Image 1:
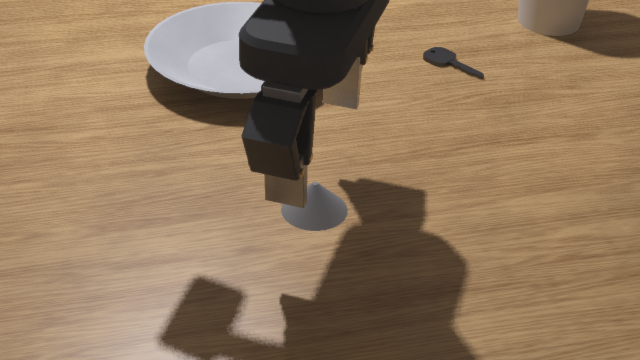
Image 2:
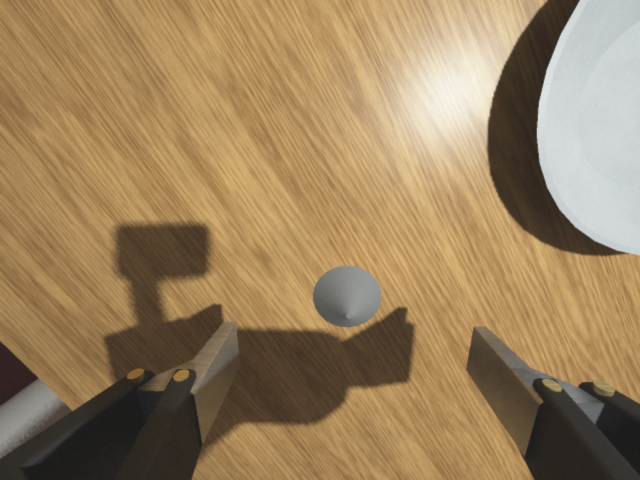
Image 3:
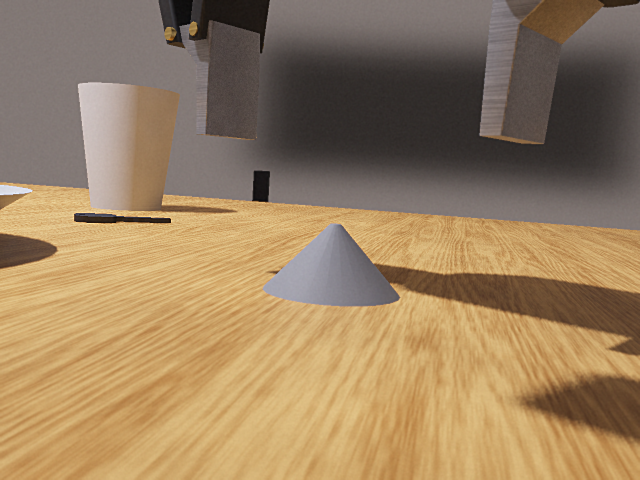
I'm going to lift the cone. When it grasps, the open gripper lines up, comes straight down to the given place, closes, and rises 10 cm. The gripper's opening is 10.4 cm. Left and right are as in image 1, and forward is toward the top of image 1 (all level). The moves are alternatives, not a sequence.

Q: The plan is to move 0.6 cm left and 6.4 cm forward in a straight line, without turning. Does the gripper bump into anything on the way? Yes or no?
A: No

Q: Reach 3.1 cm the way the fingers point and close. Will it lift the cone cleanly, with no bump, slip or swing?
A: No

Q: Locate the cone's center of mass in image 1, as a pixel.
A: [314, 202]
